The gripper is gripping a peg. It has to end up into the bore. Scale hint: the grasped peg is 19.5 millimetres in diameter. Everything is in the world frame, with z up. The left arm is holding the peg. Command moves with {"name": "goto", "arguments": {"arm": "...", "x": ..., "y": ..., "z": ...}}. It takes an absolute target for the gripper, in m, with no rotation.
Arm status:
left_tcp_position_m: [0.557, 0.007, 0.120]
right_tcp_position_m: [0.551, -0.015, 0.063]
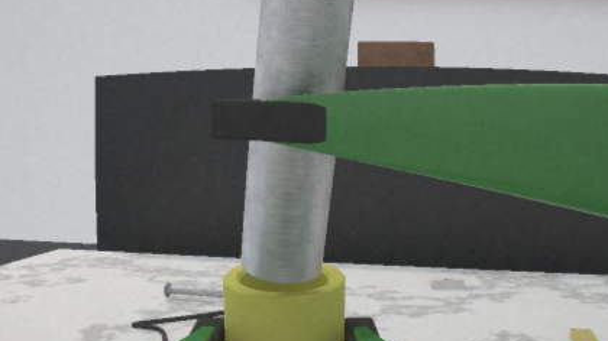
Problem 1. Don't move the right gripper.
{"name": "goto", "arguments": {"arm": "right", "x": 0.551, "y": -0.015, "z": 0.063}}
